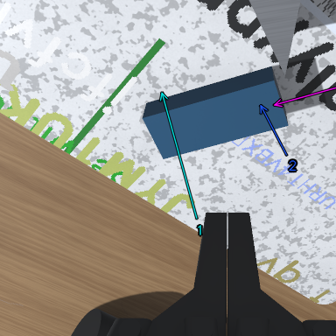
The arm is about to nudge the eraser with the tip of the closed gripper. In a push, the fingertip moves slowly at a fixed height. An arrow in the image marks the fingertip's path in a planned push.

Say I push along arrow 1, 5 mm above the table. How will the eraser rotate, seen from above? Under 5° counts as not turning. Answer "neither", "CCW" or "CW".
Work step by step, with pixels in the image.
The push goes from [196, 218] to [162, 92].
In the image, it goes mostly up.
The center of mass is at [215, 114].
The push's line passes left of the center of mass.
Pushing up, left of the center of mass, turns it clockwise.
Answer: CW
